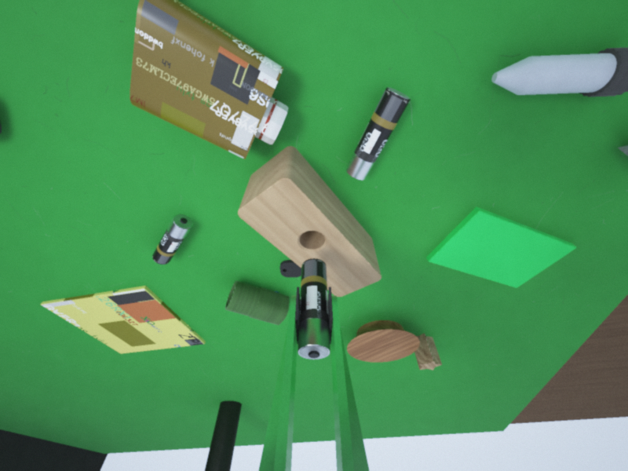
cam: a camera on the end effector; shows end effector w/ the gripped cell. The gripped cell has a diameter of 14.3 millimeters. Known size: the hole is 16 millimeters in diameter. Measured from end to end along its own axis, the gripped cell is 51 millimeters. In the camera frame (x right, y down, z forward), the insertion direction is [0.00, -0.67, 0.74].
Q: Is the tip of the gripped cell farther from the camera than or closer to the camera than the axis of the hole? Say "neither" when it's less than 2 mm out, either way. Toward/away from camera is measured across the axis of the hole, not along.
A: Farther
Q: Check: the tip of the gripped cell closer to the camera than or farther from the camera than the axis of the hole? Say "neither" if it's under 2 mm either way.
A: Farther
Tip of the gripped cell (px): (313, 266)
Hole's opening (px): (312, 241)
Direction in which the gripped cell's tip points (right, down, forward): [0.00, -0.67, 0.74]
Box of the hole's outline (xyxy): [299, 231, 325, 250]
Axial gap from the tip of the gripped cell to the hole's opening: 18.0 mm
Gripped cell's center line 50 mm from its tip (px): (313, 353)
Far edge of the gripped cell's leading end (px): (313, 274)
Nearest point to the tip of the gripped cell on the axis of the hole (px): (312, 263)
